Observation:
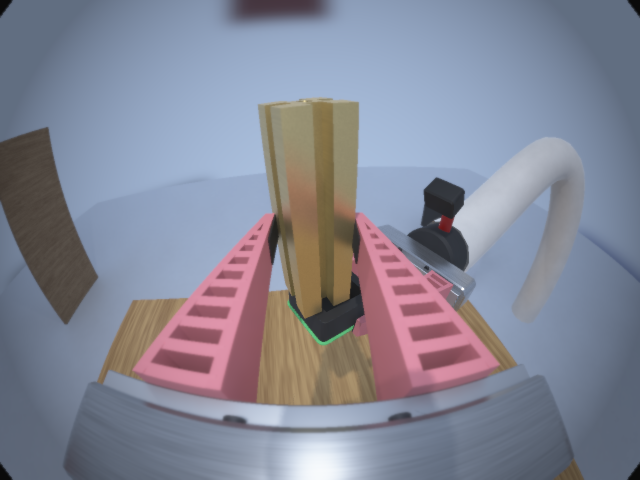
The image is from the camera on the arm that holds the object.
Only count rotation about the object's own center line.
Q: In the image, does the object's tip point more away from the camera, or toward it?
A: away
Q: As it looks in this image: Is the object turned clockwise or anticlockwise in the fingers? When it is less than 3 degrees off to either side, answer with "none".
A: anticlockwise
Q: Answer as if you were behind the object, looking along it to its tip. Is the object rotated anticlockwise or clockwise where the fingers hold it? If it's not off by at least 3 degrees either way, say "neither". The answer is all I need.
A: anticlockwise
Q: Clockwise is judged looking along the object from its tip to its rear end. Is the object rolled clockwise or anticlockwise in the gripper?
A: clockwise
